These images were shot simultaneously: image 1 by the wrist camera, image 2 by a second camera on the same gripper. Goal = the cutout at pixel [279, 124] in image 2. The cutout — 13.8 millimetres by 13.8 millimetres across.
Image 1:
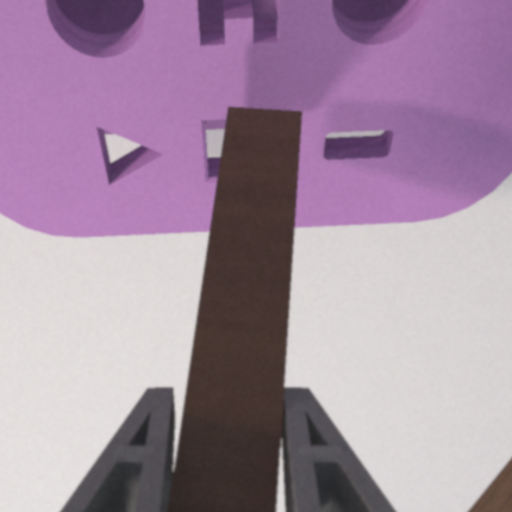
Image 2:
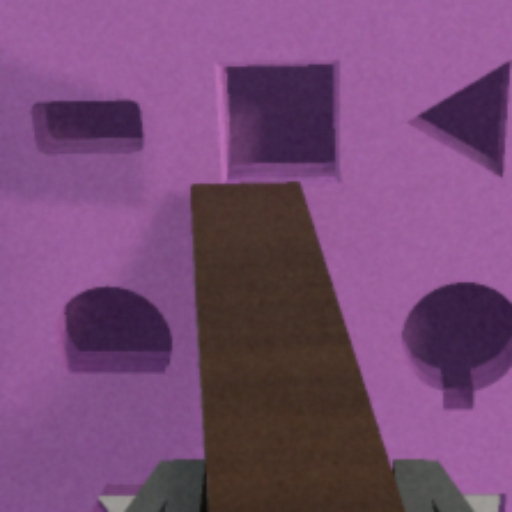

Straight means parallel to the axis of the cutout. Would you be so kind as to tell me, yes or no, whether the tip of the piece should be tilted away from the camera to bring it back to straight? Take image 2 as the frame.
No
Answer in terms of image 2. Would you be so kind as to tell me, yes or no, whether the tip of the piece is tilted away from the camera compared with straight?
Yes
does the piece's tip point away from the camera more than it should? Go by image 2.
yes
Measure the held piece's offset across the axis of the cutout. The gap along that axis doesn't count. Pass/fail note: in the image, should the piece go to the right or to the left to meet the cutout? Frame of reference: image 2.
To the right
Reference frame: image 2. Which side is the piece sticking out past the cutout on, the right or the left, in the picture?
left
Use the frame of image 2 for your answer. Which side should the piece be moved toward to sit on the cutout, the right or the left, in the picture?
right
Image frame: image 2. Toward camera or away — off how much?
11.1 mm away from the camera.
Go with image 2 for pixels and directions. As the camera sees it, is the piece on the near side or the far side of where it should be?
the far side
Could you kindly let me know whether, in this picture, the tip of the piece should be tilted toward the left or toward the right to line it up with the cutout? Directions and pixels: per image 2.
The tip should be tilted toward the right.
